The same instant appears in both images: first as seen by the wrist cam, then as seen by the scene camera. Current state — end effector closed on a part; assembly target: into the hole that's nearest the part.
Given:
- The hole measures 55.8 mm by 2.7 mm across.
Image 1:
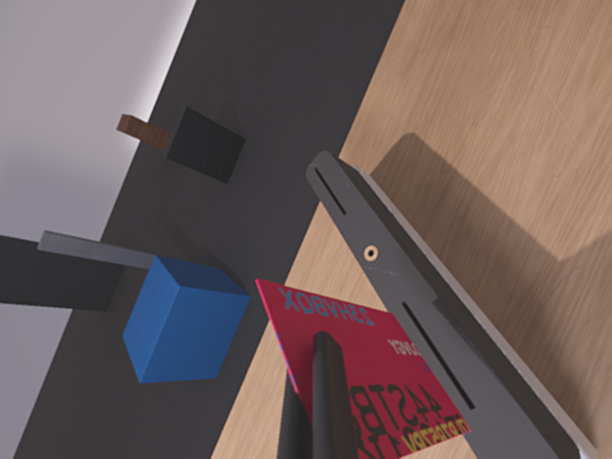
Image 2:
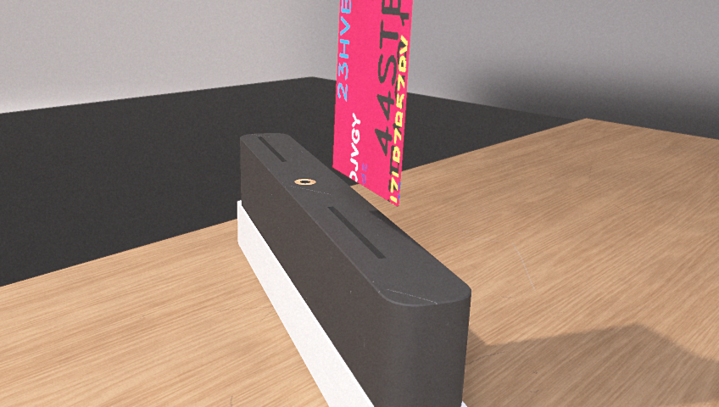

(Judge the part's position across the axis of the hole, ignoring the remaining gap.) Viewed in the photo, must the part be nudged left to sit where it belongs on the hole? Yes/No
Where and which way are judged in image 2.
Yes
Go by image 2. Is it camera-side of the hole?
Yes.
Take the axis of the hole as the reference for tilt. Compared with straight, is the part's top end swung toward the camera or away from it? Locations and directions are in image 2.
The top end is swung away from the camera.
